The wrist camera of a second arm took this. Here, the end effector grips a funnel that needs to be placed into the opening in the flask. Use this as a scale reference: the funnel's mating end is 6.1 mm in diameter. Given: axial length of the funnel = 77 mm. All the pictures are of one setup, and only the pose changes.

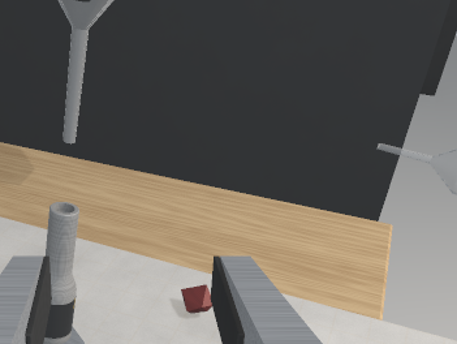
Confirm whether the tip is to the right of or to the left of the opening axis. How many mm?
1.0 mm left
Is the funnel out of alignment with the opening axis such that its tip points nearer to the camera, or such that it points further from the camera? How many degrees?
0°
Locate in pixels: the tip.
(69, 141)

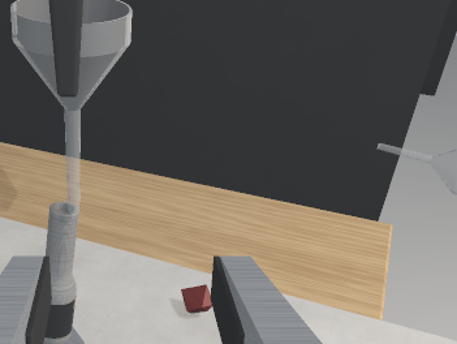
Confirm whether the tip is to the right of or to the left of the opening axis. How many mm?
3.8 mm right
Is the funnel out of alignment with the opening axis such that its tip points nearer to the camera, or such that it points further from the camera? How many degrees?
3° further
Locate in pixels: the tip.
(73, 209)

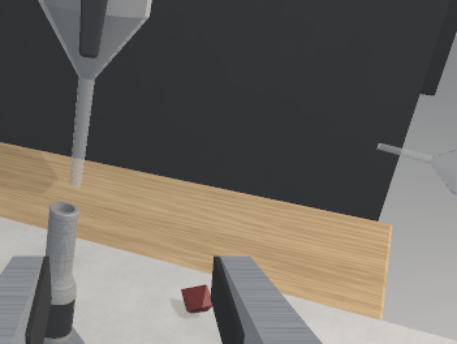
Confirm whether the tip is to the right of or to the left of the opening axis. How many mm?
3.4 mm right
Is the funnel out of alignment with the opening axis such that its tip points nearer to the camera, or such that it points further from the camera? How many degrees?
6° nearer
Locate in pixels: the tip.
(75, 184)

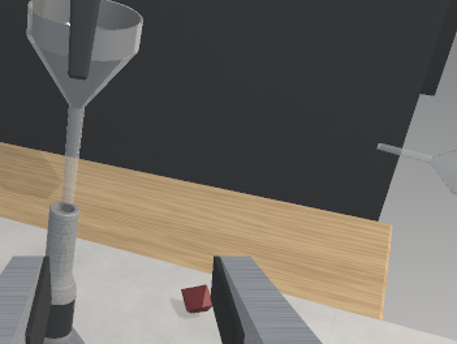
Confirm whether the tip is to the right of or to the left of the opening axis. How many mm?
0.9 mm right
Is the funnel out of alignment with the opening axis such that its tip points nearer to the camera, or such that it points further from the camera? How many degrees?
4° further
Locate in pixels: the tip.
(67, 201)

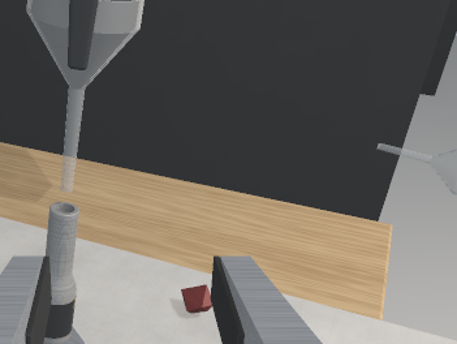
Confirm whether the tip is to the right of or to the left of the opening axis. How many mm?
0.0 mm
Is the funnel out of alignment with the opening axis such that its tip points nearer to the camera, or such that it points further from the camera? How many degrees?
0°
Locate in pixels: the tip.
(66, 189)

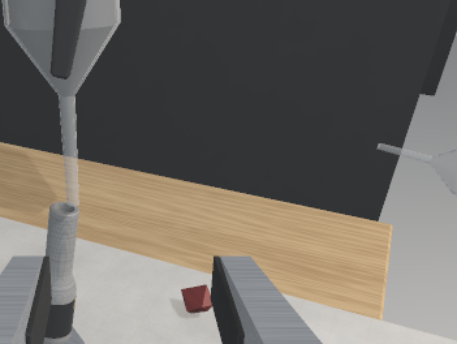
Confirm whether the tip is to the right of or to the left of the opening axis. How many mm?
3.3 mm right
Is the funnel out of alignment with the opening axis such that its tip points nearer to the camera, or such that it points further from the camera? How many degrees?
6° nearer
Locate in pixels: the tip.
(73, 204)
